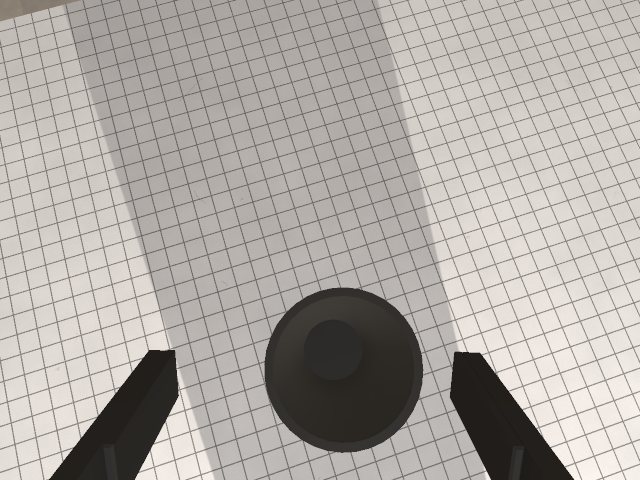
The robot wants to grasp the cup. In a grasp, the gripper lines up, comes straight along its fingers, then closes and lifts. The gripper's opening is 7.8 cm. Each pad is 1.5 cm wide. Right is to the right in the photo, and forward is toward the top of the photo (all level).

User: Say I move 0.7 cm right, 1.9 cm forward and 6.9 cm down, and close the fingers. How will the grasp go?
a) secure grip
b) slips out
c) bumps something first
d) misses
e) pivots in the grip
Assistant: a

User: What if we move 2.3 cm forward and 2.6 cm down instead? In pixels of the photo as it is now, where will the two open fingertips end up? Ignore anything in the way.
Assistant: (205, 297) and (424, 298)

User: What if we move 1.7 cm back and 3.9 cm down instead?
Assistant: (209, 406) and (420, 407)
